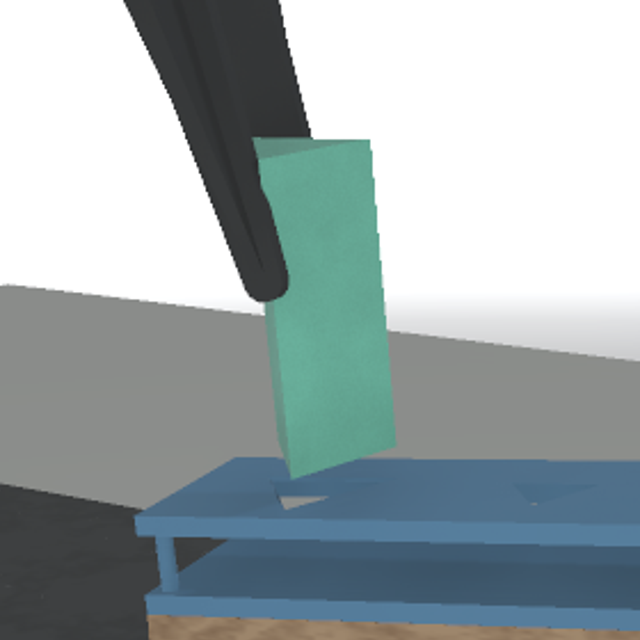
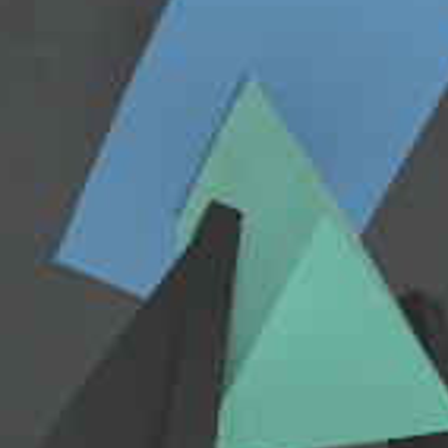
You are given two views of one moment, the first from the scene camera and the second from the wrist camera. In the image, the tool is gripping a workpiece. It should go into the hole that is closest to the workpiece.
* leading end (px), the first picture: [322, 455]
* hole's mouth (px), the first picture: [316, 488]
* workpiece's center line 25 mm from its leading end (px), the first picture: [314, 371]
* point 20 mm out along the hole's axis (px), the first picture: [308, 421]
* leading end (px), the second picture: [255, 169]
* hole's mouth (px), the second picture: [251, 168]
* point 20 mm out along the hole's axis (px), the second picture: [253, 195]
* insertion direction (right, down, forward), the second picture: [-0.12, -0.45, 0.88]
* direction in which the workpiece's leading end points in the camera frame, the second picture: [-0.20, -0.45, 0.87]
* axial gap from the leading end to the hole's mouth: 10 mm
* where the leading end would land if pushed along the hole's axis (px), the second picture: [254, 157]
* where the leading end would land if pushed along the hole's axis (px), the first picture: [325, 487]
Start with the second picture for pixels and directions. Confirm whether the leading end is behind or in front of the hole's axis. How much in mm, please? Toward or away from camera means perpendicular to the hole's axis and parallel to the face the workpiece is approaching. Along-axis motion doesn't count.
3 mm in front
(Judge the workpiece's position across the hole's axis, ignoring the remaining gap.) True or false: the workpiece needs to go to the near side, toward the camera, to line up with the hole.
False
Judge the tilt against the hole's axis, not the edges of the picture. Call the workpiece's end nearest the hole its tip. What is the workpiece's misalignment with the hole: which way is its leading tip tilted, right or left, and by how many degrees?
Left, 4 degrees
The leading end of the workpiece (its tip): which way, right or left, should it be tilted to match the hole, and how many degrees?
Right, 4°
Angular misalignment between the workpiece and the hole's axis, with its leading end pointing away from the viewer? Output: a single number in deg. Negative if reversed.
0
